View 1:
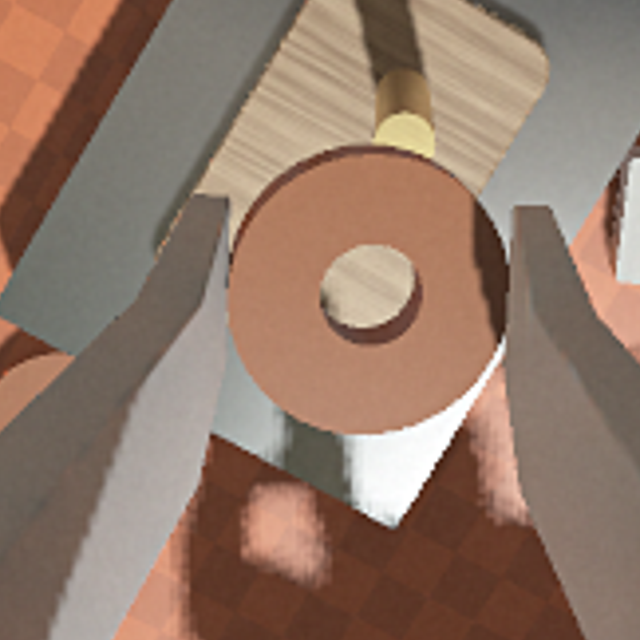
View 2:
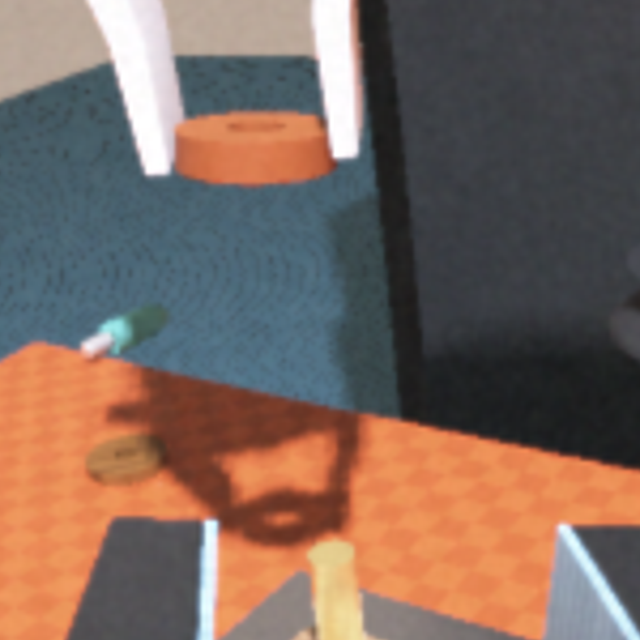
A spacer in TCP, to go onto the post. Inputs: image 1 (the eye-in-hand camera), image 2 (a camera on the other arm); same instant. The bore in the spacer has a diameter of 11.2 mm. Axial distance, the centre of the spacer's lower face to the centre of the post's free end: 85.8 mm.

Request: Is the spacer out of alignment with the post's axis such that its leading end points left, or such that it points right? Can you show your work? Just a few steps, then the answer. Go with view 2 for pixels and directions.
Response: Leading end at x=256, y=166
10 mm back along its center line: x=255, y=115
If it were straight, that would be at x=249, y=116
The difference has a component of 6.3 px right
At about 5.29 px/mm, that's 6.3 / 5.29 = 1.2 mm
Its rear end leans asin(1.2 / 10) = 7° that way, so its leading end points left
So: left

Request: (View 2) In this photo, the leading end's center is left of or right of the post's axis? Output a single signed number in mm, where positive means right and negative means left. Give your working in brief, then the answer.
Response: Leading end at x=256, y=166, post at x=331, y=553
Gap along the axis ≈ 85.8 mm
Pushed straight on, it lands at x=309, y=543
Its miss has a component of 20.8 px left
Scale that way ≈ 4.6 px/mm
Offset = 20.8 / 4.6 = 4.5 mm
So: -4.5

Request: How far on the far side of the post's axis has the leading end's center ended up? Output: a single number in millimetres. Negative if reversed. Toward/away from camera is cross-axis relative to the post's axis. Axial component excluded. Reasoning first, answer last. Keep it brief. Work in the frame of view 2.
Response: View 2: leading end at x=256, y=166, post at x=331, y=553
View 1: leading end at x=364, y=278, post at x=404, y=143
Let g be the gap along the axis, d the offset away from view 2's camera, and s the offset to the right in view 2
s ≈ -4.5 mm
In view 2 it looks 74.1 mm out along the axis: 0.83 g + 0.56 d + 0.01 s = 74.1
In view 1 it looks 15.1 mm out along the axis: 0.23 g - 0.97 d - 0.11 s = 15.1
Solving: g = 85.8 mm, d = 5.3 mm
So: +5.3
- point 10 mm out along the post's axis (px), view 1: x=405, y=157
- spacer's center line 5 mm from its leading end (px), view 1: x=369, y=289
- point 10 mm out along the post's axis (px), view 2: x=326, y=515
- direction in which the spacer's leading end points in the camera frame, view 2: [0.03, 0.94, 0.33]
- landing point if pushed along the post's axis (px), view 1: x=373, y=117
